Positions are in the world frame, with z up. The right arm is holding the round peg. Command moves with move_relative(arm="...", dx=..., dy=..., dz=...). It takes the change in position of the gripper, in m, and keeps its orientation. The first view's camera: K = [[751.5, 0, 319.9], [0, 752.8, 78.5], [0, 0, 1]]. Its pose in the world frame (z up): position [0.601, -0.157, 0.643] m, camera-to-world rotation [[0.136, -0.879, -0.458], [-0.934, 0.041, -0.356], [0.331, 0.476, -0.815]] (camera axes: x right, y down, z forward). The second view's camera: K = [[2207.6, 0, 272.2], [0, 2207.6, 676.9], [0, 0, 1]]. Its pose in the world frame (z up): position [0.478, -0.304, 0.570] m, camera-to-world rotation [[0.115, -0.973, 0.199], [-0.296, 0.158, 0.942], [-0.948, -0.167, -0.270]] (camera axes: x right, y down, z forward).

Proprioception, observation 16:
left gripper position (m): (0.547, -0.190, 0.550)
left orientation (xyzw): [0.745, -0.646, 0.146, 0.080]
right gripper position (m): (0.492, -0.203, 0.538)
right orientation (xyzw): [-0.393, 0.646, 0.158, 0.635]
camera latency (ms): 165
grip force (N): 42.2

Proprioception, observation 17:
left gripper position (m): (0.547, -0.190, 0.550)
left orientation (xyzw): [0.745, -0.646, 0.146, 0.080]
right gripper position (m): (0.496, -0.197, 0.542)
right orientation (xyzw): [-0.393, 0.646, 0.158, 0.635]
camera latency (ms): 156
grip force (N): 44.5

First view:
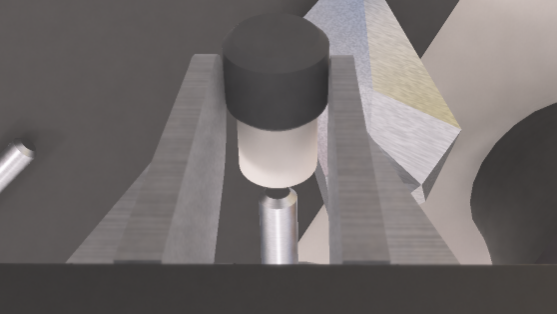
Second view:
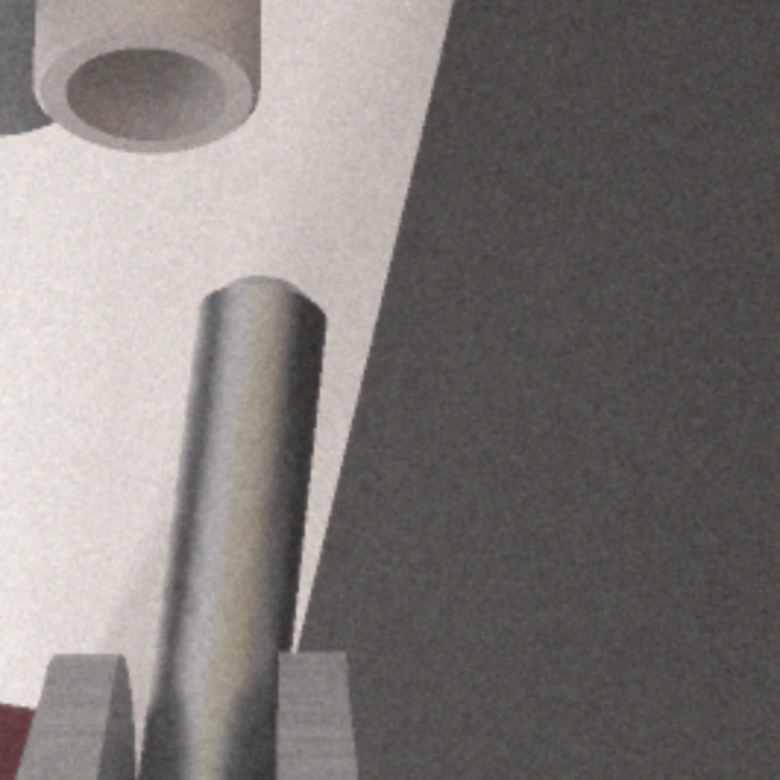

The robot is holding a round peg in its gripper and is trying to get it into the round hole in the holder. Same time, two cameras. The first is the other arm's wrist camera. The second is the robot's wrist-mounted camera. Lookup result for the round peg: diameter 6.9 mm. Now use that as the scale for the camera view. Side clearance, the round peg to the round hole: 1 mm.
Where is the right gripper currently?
(0.496, -0.197, 0.542)
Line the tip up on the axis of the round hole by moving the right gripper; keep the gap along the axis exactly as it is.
move_relative(arm="right", dx=-0.001, dy=0.001, dz=0.006)
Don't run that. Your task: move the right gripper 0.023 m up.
move_relative(arm="right", dx=0.000, dy=0.000, dz=0.023)
